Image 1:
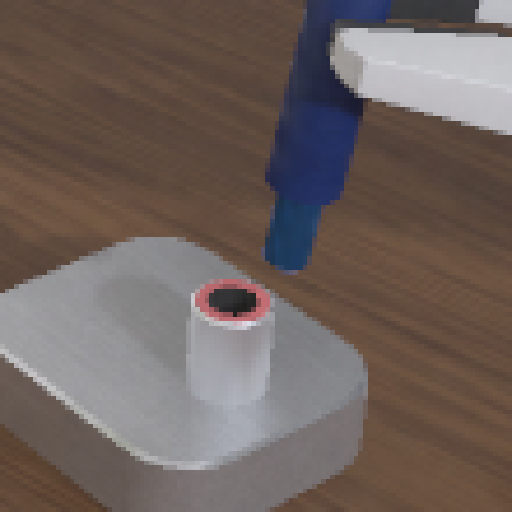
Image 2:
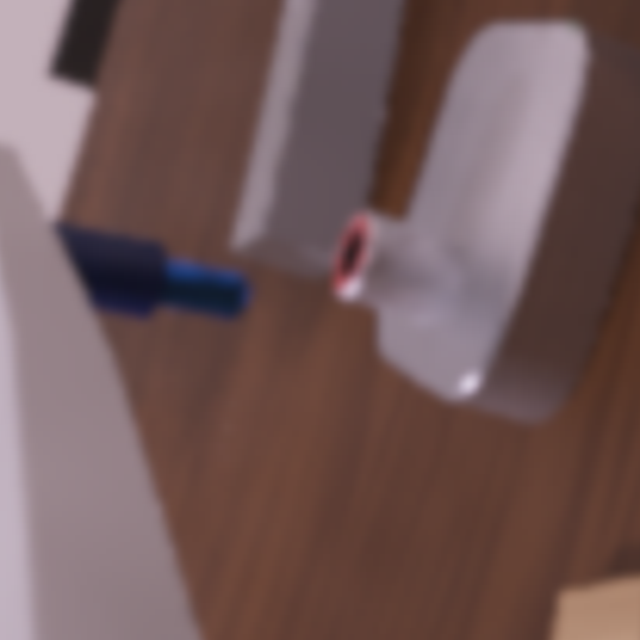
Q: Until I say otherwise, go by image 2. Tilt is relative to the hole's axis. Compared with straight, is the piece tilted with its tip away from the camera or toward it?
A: It's tilted with its tip away from the camera.
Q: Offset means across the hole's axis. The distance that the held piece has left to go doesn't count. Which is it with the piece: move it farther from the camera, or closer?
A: Move it closer to the camera, 1 mm.
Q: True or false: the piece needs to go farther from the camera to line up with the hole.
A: False
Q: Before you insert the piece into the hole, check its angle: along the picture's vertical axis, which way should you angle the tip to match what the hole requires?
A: Down
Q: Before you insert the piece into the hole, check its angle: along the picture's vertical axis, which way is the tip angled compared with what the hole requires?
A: Up
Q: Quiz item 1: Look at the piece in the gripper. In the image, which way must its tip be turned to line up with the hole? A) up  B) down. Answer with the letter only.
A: B
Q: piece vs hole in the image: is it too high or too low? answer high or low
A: low
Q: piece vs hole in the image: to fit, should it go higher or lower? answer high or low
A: high
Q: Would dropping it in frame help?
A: No
